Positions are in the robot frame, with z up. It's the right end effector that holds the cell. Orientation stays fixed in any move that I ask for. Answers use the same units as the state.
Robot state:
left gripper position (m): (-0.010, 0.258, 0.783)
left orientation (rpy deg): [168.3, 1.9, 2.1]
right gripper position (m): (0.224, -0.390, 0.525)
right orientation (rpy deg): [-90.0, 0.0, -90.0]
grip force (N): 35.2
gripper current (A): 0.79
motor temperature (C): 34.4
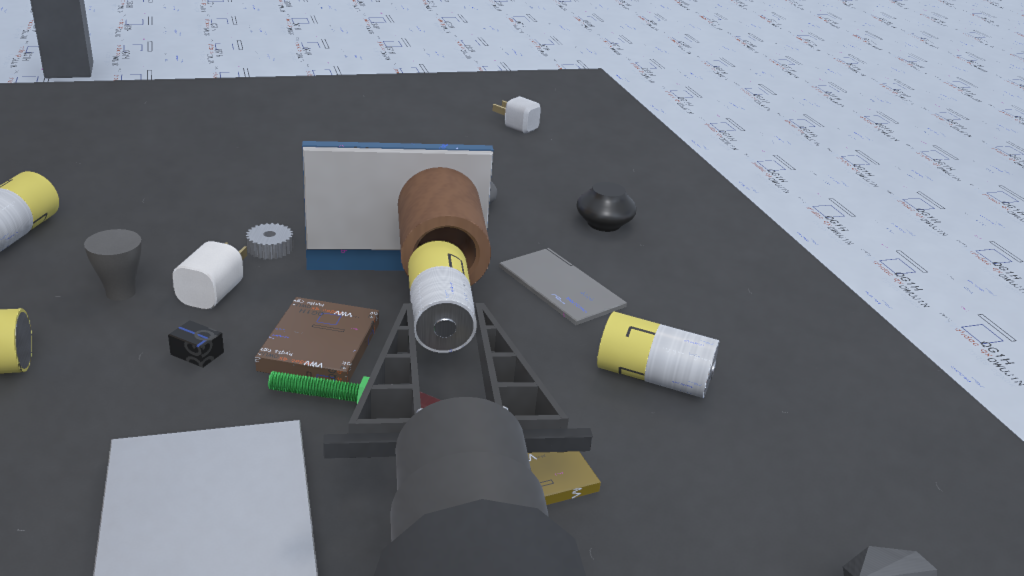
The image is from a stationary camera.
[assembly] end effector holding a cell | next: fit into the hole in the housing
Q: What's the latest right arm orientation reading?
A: [-90.0, 0.0, -90.0]
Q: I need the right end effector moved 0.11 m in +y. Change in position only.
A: (0.000, 0.110, 0.000)
